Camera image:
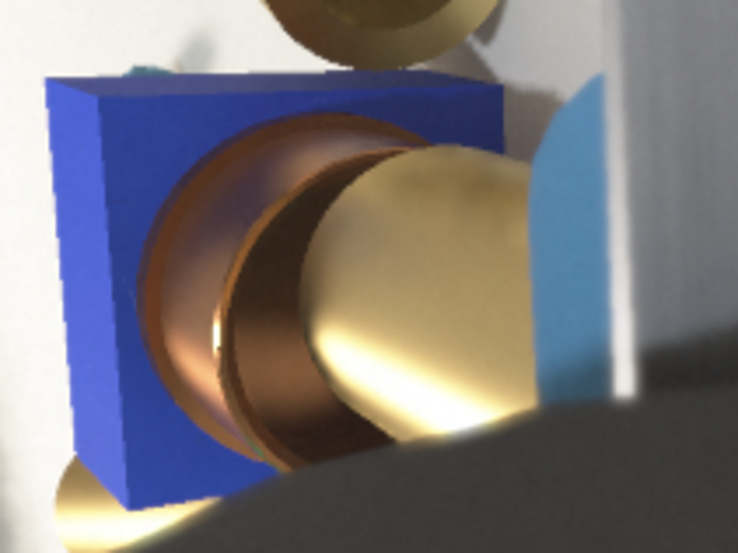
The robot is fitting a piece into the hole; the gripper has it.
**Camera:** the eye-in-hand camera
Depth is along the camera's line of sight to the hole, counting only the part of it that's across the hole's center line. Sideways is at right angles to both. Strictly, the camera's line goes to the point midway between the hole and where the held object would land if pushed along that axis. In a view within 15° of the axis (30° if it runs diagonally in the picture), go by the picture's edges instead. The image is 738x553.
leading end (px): [445, 291]
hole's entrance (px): [401, 328]
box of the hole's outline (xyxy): [239, 170, 544, 482]
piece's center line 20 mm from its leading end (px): [508, 321]
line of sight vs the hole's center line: 25°
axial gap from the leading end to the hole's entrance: 6.8 mm
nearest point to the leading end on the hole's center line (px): [421, 338]
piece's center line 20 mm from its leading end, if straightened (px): [511, 320]
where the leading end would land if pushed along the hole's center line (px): [425, 282]
